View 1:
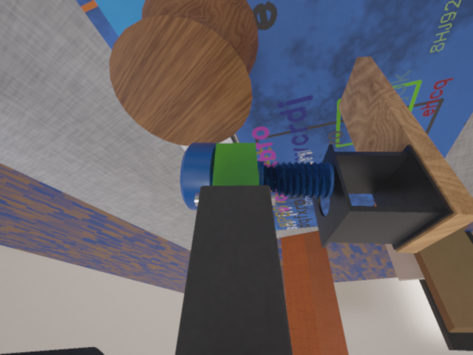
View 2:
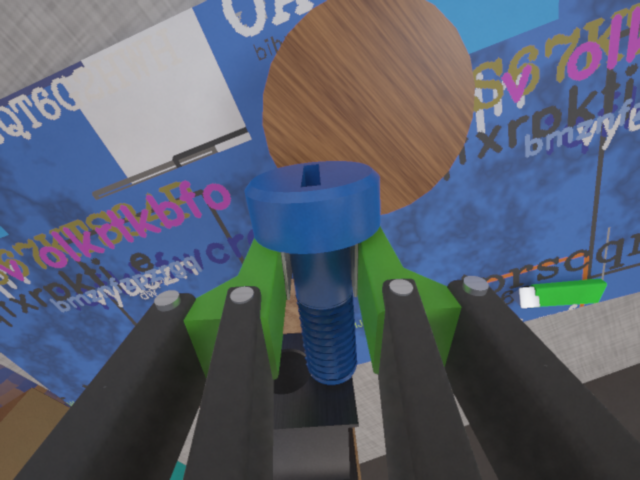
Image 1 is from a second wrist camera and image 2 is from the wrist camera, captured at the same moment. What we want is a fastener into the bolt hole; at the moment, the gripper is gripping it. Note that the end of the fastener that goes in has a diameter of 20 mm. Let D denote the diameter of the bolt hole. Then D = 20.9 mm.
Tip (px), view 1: (328, 180)
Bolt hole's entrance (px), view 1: (323, 198)
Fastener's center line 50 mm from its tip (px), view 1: (234, 177)
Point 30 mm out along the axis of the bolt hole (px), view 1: (272, 198)
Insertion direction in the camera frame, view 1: [1.00, 0.01, -0.06]
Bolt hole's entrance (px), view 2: (285, 369)
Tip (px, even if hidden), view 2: (332, 364)
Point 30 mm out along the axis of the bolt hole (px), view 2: (275, 312)
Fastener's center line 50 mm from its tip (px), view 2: (319, 251)
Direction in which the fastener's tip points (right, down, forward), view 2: [0.10, 0.90, 0.43]
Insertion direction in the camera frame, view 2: [0.06, 0.87, 0.48]
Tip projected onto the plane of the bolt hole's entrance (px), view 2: (332, 368)
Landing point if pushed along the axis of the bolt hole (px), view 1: (333, 180)
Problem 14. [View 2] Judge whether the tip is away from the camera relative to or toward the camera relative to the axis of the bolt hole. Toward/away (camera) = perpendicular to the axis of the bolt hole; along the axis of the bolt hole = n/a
Toward
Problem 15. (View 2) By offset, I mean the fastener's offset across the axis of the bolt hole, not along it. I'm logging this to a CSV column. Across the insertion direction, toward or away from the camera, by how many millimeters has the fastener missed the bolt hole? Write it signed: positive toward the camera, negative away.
2.7
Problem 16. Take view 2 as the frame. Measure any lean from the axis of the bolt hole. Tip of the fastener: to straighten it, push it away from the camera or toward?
Away
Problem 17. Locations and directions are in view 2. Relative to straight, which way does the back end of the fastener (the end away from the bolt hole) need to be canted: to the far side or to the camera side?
Camera side
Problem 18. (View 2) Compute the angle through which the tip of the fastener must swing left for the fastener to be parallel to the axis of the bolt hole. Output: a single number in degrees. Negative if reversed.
1
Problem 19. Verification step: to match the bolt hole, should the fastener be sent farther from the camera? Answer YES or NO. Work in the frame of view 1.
YES
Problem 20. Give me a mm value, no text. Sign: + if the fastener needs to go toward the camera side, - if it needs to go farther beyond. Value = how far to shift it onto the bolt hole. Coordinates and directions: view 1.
-15.8
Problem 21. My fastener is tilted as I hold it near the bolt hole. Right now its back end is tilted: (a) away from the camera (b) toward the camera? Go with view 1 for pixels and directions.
a
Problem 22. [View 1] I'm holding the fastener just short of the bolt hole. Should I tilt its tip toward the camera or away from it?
Away from the camera.
